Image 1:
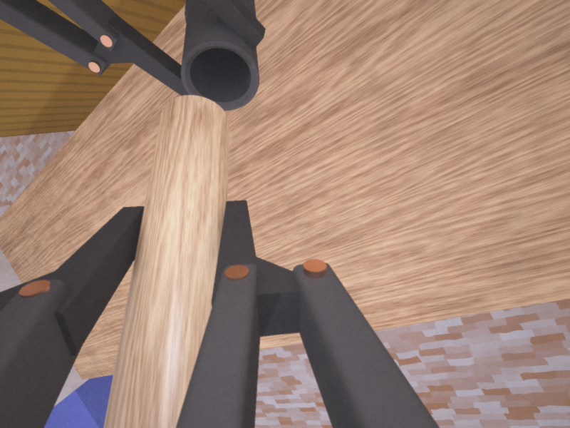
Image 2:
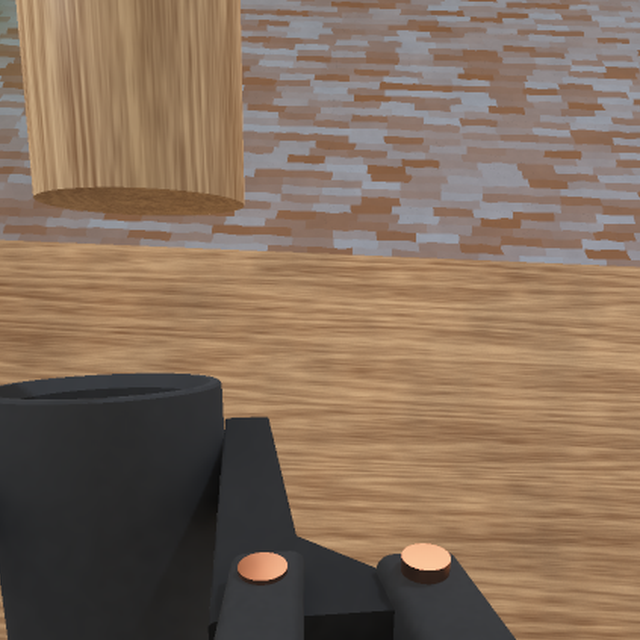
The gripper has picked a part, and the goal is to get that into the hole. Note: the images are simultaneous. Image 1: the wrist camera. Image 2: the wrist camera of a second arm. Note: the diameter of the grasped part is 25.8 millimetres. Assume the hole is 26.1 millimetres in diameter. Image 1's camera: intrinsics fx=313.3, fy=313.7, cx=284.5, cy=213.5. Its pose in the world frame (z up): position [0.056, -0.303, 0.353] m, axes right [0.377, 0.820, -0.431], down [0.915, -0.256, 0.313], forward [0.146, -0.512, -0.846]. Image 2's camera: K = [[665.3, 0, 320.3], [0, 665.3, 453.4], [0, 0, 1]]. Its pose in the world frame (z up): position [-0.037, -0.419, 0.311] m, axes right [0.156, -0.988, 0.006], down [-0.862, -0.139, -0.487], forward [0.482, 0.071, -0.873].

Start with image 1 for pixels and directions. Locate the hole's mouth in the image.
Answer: (221, 80)
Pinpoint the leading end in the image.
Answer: (196, 122)
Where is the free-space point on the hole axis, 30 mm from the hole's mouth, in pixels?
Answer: (220, 128)
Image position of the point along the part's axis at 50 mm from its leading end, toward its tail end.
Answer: (185, 234)
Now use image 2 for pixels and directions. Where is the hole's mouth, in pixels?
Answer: (104, 384)
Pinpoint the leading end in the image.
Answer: (142, 203)
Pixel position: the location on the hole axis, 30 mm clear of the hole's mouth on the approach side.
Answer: (83, 160)
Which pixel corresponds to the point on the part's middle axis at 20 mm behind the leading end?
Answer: (133, 28)
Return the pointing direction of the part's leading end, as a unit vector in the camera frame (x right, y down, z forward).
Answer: [-0.01, 0.97, 0.23]
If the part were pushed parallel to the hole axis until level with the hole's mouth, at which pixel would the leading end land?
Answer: (156, 387)
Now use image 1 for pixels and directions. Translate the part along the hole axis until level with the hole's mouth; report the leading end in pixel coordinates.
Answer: (198, 85)
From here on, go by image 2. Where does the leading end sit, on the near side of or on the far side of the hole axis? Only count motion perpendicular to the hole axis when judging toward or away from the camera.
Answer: Near side
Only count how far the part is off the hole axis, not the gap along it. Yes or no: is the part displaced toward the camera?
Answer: Yes
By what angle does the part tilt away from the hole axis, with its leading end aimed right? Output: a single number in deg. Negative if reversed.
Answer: -1.4
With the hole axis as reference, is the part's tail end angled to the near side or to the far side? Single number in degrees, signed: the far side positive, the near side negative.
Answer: -0.9
